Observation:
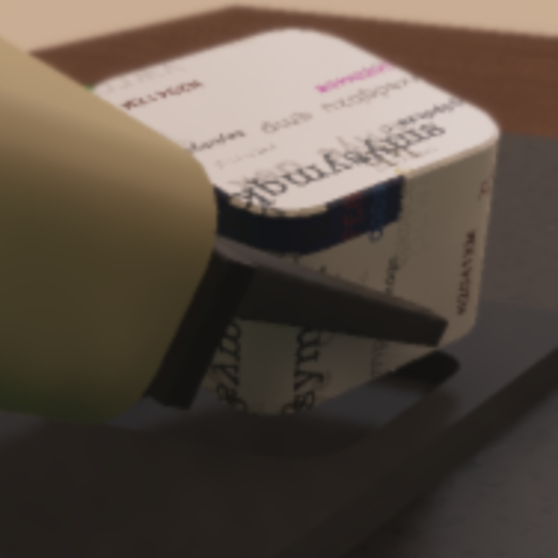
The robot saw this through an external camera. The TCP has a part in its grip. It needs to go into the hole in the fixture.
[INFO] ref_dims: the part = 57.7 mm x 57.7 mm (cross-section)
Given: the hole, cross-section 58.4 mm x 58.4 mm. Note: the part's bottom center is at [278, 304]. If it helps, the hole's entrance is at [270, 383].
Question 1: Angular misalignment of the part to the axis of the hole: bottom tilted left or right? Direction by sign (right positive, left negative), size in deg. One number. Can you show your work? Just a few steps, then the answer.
Bottom at [278, 304]
30 mm back along its center line: [288, 160]
If it were straight, that would be at [269, 146]
The difference has a component of 17.8 px right
At about 5.6 px/mm, that's 17.8 / 5.6 = 3.2 mm
Its top leans asin(3.2 / 30) = 6° that way, so its bottom points left
Answer: -6

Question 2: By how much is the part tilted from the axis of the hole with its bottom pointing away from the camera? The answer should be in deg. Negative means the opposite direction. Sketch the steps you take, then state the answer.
If it were straight, the part would be seen about 72° from end-on
It's seen about 58° from end-on
Its top leans 72 - 58 = 14° towards the camera, so its bottom points away from the camera
Answer: 14

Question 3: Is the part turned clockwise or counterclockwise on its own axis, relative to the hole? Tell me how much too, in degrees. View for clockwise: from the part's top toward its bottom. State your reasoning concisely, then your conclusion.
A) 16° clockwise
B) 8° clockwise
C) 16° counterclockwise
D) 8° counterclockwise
Across its bottom, its midline runs from [158, 354] to [387, 258]
Matched to the hole, that would run from [190, 372] to [356, 244]
So it's rolled about 16° clockwise
Answer: A

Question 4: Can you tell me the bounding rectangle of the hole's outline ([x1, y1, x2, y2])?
[50, 316, 481, 467]

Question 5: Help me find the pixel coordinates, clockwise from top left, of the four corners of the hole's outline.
[50, 412], [229, 316], [481, 356], [321, 467]

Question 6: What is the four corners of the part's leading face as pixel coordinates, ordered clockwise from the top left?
[65, 286], [291, 201], [493, 322], [262, 430]

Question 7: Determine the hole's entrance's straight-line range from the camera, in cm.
35.1 cm

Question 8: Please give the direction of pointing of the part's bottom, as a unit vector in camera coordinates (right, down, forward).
[-0.05, 0.88, 0.48]

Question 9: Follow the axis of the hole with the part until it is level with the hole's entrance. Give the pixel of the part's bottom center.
[283, 384]

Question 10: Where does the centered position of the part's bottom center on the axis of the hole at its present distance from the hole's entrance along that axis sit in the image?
[265, 304]
